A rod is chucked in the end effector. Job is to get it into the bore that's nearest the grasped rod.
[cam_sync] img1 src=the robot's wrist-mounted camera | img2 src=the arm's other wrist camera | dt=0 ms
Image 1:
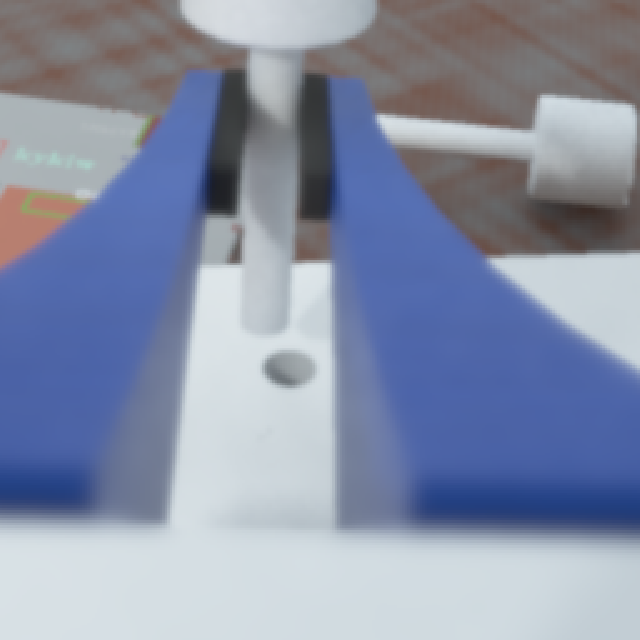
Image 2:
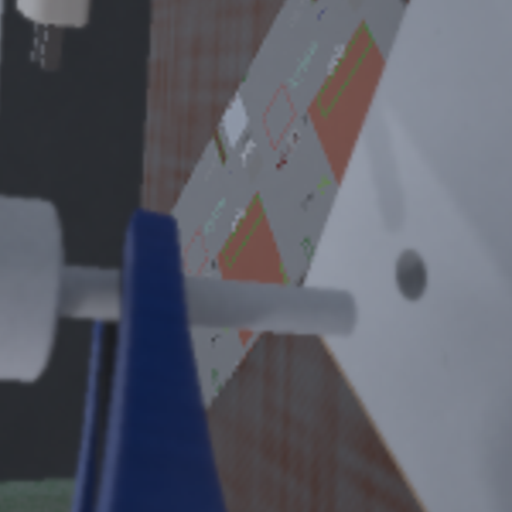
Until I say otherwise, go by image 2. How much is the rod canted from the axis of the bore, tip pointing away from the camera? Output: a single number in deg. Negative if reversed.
-4

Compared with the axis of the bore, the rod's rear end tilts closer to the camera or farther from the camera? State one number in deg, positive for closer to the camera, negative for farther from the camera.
-4

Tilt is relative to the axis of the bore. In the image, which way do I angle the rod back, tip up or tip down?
Tip up

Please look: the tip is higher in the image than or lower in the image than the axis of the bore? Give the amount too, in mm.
lower, 3.9 mm

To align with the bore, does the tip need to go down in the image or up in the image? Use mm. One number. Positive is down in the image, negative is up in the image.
-3.9
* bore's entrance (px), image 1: (290, 368)
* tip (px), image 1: (264, 321)
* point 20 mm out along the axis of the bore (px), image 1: (300, 197)
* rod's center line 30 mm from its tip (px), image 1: (277, 23)
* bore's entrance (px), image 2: (410, 274)
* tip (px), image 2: (345, 313)
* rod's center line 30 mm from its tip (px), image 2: (54, 289)
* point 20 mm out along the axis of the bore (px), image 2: (235, 272)
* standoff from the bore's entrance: 8.0 mm
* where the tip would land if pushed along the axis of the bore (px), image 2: (413, 313)
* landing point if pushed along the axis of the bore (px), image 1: (261, 387)

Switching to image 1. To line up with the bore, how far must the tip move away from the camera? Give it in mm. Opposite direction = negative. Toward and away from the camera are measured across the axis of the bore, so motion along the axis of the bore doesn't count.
+2.9

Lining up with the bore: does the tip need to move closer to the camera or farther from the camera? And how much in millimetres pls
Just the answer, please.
farther, 2.9 mm
